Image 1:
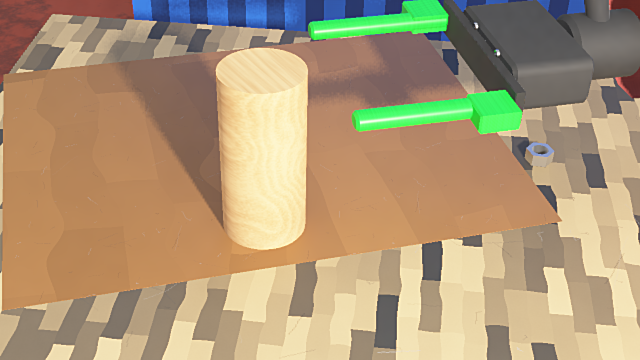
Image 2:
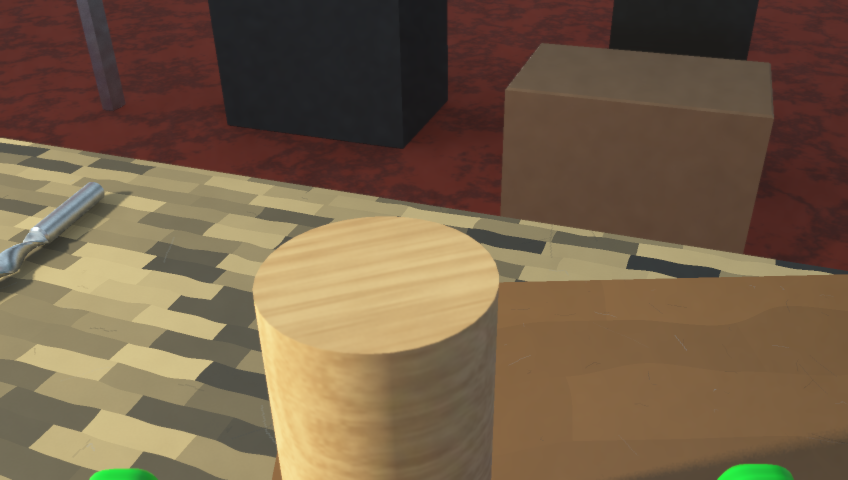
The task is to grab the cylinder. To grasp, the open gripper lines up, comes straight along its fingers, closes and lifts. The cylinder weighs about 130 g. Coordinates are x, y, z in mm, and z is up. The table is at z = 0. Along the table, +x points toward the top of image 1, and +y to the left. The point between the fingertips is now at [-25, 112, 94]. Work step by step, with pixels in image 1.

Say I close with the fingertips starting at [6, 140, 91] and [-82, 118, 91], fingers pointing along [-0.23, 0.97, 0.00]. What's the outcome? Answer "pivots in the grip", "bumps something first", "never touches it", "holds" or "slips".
Open fingertips: [283, 50] and [318, 132]
Their height above the table: 91 mm
Way in: clear.
The fingers overlap it by 3 mm from their tips.
They meet a corner or a slope.
That's too steep for friction to hold.
Answer: slips
